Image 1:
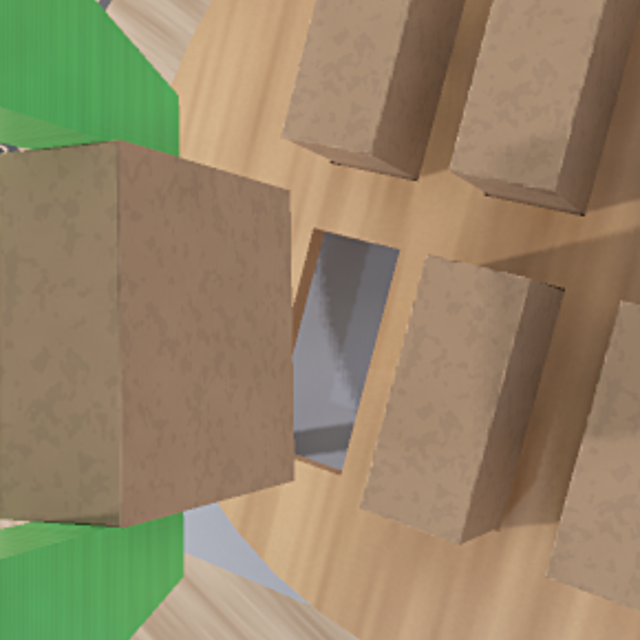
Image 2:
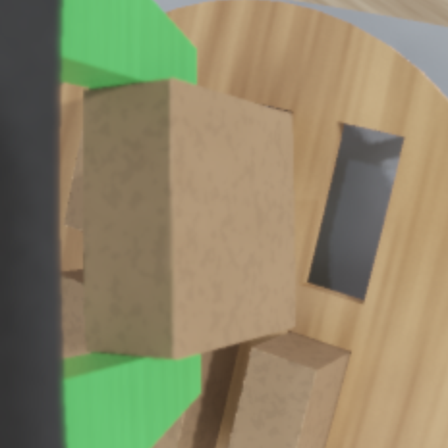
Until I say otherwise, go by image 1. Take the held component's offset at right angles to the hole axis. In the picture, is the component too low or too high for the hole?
It's too high in the picture.
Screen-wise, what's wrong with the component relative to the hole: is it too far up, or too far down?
It's too far up on the screen.
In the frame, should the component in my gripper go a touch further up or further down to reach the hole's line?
down
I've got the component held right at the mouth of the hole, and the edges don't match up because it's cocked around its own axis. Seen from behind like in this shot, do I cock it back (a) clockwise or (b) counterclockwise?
a
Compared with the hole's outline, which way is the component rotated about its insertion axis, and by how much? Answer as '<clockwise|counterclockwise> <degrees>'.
counterclockwise 16
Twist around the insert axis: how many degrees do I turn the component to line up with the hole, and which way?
16°, clockwise
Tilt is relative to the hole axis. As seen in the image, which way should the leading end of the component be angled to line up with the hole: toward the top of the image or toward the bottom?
bottom
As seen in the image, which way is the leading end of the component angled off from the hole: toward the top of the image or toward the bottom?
top
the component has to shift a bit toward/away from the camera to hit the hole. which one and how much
away, 4.7 mm
